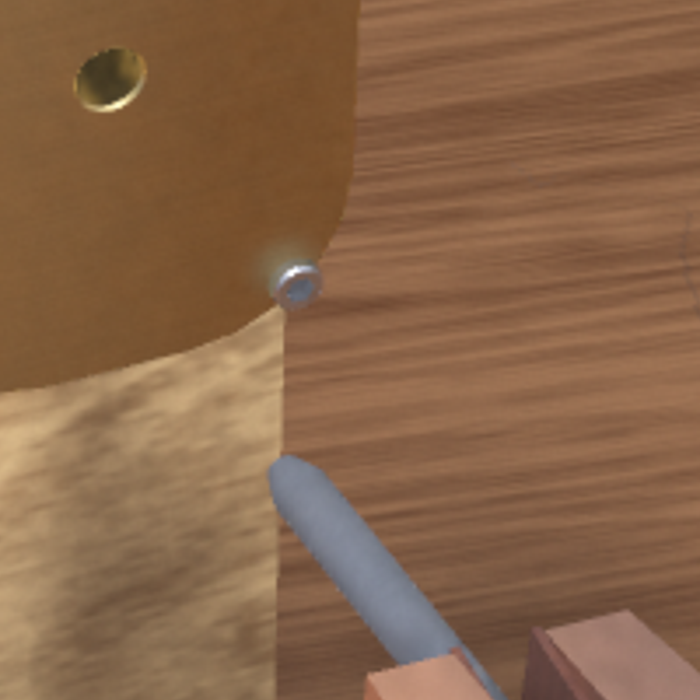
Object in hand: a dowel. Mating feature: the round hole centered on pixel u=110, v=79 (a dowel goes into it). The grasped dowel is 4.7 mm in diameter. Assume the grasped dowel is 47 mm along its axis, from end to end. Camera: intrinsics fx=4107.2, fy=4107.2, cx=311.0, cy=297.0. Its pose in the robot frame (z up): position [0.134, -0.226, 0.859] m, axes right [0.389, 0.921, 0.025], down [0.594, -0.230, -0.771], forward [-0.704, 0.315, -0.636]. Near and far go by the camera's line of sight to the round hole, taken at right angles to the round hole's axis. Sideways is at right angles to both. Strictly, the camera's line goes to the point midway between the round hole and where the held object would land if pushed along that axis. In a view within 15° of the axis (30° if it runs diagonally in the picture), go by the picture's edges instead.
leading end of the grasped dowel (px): (282,469)
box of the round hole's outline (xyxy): [77, 50, 142, 108]
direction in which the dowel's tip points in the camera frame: [-0.48, -0.56, 0.67]
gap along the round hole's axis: 37.9 mm
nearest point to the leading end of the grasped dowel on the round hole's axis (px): (287,358)
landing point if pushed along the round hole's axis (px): (109,188)
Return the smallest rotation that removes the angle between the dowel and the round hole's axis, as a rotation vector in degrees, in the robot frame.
[0, 0, -6]
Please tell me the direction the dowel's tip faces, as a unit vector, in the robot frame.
[-0.99, -0.10, 0.00]
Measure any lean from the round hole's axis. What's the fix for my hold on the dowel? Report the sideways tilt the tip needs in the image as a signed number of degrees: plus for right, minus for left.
5°
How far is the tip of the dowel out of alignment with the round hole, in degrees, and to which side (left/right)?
5 degrees, left
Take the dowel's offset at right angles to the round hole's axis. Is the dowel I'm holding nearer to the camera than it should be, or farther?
It's farther than it should be.
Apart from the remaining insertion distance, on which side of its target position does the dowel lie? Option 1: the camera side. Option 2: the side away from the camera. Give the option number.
2
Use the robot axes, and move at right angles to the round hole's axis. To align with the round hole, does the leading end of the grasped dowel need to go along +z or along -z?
+z
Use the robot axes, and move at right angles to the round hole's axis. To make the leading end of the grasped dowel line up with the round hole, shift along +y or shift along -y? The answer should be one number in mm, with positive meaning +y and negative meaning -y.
0.2
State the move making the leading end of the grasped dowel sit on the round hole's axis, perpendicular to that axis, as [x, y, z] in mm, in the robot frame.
[0.0, 0.2, 11.3]
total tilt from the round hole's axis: 6 degrees
